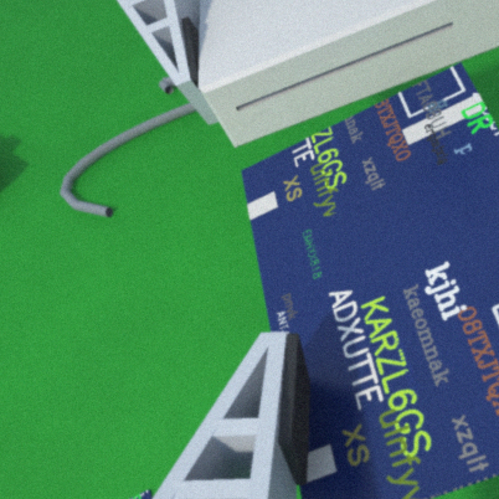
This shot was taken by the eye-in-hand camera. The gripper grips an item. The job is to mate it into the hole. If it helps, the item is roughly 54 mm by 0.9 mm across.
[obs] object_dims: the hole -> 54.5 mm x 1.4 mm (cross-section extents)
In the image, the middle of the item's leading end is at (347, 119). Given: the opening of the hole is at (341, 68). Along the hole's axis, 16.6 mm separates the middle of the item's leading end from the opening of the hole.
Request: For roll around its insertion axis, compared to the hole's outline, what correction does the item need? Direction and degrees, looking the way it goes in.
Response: Clockwise 3.8°
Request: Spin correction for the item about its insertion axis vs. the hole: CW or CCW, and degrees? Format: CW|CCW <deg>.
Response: CW 3.8
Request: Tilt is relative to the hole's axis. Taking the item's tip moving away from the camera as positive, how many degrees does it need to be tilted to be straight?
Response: 3.3°
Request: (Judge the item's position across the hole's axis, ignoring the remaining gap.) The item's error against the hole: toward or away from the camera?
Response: Away
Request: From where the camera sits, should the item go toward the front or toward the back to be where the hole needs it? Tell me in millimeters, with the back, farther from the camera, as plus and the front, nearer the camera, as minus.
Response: -2.1 mm
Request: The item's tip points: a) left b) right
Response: a
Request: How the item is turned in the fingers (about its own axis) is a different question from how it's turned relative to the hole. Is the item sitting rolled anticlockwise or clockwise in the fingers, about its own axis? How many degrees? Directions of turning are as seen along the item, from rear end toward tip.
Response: 18.3° anticlockwise
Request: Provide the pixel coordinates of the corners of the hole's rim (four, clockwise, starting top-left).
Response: (238, 105), (448, 23), (449, 28), (241, 110)
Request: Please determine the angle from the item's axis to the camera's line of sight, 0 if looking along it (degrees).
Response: 37.7
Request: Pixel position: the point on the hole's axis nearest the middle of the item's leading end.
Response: (351, 109)
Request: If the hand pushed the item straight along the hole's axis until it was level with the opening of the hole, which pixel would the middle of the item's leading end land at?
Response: (338, 78)
